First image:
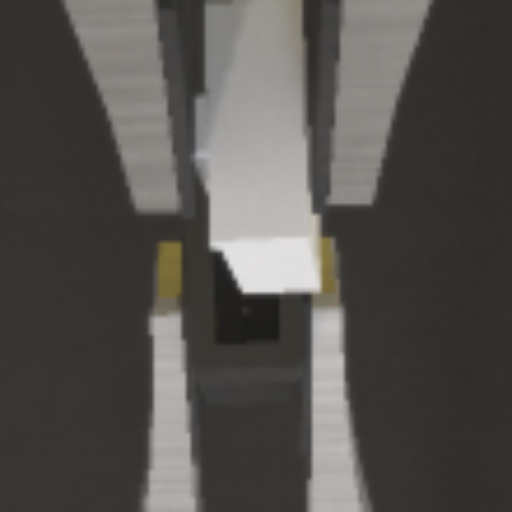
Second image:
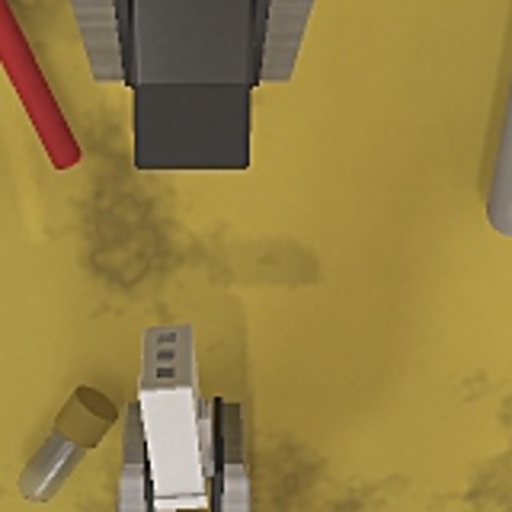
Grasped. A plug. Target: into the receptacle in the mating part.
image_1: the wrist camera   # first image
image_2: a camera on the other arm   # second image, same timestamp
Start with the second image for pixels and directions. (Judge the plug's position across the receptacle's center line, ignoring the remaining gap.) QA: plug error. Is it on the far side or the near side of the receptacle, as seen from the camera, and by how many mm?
Near side, 1.8 mm
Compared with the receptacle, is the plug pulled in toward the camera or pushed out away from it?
Pulled in
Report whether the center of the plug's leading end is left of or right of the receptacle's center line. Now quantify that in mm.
3.4 mm left
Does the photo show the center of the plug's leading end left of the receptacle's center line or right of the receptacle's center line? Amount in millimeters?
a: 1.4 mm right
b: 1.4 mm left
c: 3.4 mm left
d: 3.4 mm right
c
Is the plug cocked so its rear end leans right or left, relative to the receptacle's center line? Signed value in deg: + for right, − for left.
5.7
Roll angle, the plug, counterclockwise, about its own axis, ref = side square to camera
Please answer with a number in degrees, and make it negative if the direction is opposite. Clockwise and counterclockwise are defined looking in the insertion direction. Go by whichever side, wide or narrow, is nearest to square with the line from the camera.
5.5
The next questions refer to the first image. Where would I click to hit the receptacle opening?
[244, 268]
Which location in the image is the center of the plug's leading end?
[280, 201]
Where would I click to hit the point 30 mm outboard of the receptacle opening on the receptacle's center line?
[239, 177]
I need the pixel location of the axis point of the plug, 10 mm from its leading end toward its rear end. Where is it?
[268, 163]
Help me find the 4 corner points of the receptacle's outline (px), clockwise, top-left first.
[210, 193], [275, 191], [279, 342], [214, 344]
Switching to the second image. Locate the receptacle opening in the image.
[192, 134]
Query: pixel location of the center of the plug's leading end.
[166, 355]
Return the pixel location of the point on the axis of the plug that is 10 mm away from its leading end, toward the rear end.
[174, 415]
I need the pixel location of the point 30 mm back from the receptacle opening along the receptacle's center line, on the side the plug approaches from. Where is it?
[192, 353]
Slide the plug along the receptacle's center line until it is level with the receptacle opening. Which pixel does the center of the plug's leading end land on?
[162, 140]
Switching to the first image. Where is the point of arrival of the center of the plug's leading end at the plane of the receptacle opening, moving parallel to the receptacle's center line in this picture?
[277, 284]
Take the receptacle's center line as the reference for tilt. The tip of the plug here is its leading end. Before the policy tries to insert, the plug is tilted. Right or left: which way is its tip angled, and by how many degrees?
Right, 5.7 degrees
